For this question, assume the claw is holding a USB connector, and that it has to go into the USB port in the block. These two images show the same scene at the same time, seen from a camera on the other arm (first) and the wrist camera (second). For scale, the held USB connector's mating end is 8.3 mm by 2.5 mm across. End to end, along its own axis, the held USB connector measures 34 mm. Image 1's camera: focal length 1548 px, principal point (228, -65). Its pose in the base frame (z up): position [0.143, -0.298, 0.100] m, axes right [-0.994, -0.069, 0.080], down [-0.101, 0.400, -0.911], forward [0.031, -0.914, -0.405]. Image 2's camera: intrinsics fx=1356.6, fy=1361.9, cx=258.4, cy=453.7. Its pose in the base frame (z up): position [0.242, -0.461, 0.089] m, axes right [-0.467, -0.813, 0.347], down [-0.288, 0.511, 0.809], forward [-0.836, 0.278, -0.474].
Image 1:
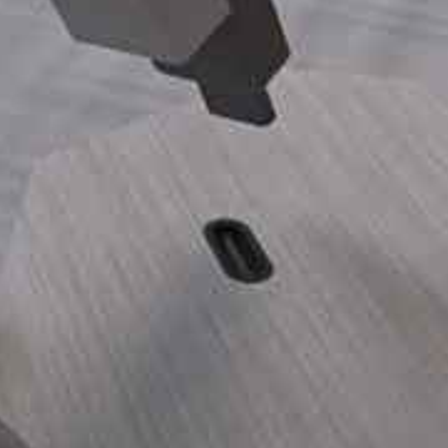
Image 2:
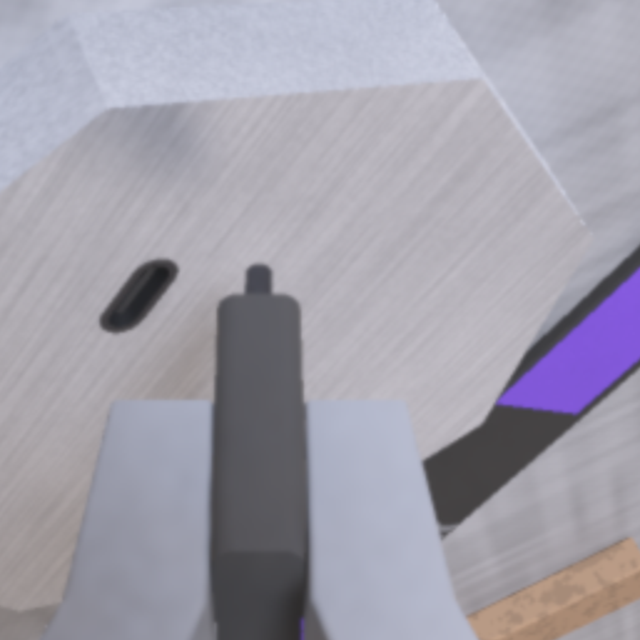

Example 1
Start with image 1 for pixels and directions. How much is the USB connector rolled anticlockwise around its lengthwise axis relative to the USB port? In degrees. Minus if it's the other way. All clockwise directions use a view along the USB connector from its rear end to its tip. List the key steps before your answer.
Across its tip, its midline runs from (235, 122) to (249, 106)
Matched to the USB port, that would run from (231, 119) to (253, 109)
So it's rolled about 34° anticlockwise
Final answer: 34
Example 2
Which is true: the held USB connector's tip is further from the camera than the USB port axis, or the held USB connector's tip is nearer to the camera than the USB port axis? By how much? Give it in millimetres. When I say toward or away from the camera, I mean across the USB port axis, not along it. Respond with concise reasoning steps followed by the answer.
Image 1: tip at (242, 114), USB port at (237, 250)
Image 2: tip at (258, 297), USB port at (138, 296)
Let g be the gap along the axis, d the offset away from image 1's camera, and s the offset to the right in image 1
s ≈ -0.9 mm
In image 1 it looks 13.4 mm out along the axis: 0.82 g + 0.58 d = 13.4
In image 2 it looks 10.0 mm across the axis (right is positive): 0.93 d + 0.37 s = 10.0
Solving: g = 8.5 mm, d = 11.1 mm
Final answer: Further, 11.1 mm
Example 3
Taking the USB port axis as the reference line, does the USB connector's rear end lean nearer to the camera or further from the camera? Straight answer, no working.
Nearer
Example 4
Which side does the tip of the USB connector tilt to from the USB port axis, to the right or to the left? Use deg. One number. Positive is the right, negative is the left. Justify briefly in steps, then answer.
Tip at (242, 114)
10 mm back along its center line: (213, 39)
If it were straight, that would be at (250, 26)
The difference has a component of 35.6 px to the left
At about 10.2 px/mm, that's 35.6 / 10.2 = 3.5 mm
Its rear end leans asin(3.5 / 10) = 20° that way, so its tip points to the right
Final answer: 20
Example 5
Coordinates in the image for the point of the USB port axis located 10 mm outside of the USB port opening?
(246, 162)
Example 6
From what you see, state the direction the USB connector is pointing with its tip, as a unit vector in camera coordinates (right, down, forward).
[0.28, 0.79, 0.54]
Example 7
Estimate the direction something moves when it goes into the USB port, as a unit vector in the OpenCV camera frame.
[-0.08, 0.91, 0.41]
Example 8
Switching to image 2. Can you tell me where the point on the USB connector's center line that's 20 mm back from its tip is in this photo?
(258, 463)
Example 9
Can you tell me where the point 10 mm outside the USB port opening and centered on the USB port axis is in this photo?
(171, 378)
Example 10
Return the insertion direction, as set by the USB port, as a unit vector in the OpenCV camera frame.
[-0.35, -0.81, 0.47]
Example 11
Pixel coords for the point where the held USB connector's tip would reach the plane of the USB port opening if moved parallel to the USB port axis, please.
(226, 227)
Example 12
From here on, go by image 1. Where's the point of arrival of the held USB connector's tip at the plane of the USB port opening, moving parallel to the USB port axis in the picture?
(235, 186)
